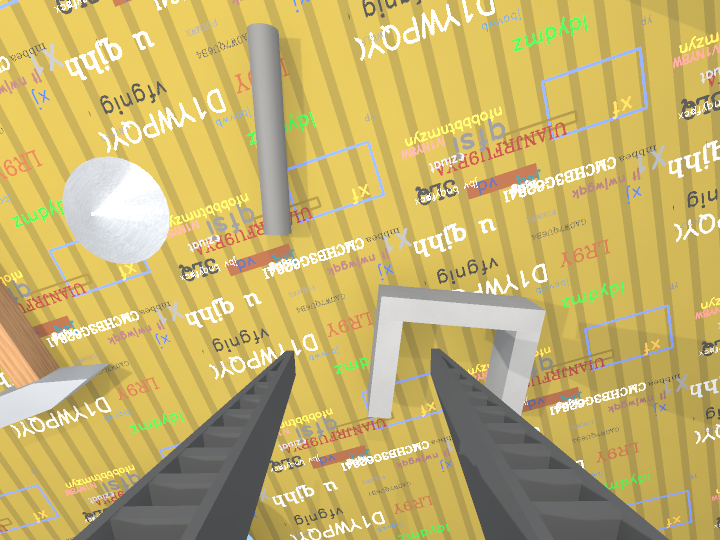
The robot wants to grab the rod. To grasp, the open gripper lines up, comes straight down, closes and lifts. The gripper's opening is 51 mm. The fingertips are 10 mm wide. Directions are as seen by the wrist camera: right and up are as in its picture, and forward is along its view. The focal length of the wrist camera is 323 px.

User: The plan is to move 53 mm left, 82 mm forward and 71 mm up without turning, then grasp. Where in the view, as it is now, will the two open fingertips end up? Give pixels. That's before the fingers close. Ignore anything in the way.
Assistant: (236, 212) and (317, 211)

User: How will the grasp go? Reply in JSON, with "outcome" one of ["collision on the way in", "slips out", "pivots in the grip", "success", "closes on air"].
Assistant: {"outcome": "success"}

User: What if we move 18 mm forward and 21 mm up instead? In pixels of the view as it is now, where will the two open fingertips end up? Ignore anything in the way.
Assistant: (303, 301) and (421, 299)

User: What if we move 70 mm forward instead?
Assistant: (318, 328) and (404, 327)

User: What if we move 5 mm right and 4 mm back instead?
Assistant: (305, 366) and (446, 364)

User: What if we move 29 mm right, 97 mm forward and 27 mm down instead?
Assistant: (366, 362) and (441, 361)

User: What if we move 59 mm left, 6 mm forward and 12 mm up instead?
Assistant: (148, 327) and (276, 325)

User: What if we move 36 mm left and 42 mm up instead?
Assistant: (198, 250) and (333, 248)

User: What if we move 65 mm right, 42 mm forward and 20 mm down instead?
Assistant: (439, 378) and (540, 377)

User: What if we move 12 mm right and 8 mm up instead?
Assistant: (327, 340) and (463, 338)
